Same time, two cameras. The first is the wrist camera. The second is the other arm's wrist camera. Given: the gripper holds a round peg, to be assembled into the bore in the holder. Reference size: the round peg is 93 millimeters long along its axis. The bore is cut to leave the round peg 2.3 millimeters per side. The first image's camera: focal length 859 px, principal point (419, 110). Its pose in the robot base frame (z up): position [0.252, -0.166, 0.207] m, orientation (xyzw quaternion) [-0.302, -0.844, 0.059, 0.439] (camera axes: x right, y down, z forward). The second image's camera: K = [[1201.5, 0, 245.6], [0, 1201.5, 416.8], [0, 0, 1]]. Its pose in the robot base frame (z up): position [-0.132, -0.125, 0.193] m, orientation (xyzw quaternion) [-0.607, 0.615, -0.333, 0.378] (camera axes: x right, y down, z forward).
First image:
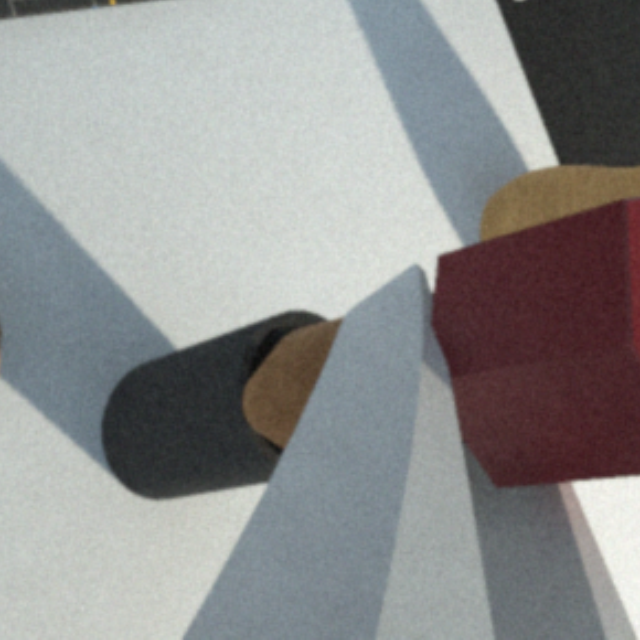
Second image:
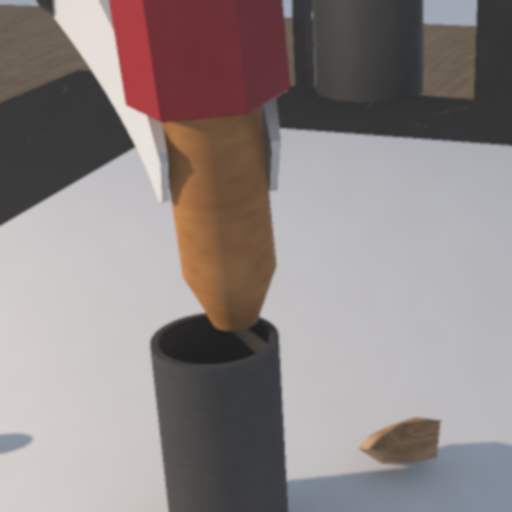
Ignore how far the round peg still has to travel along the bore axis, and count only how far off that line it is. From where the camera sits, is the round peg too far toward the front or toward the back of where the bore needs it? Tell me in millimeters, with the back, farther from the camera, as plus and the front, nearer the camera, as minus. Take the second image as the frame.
+9.0 mm

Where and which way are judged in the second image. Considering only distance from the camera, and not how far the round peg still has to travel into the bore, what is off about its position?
It is too far from the camera

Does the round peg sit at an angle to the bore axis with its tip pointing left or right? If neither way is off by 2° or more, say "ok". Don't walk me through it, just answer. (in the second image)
right
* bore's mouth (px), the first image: (306, 389)
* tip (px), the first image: (266, 402)
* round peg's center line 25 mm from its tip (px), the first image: (352, 385)
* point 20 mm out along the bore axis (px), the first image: (369, 372)
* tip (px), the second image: (235, 320)
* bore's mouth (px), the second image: (214, 338)
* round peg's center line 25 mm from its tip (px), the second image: (224, 232)
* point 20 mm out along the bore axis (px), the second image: (208, 266)
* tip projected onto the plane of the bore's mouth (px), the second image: (236, 322)
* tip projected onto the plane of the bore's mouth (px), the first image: (265, 402)

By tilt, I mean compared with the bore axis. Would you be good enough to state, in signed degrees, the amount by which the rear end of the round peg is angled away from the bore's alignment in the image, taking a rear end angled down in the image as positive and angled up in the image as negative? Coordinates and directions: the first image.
+2°
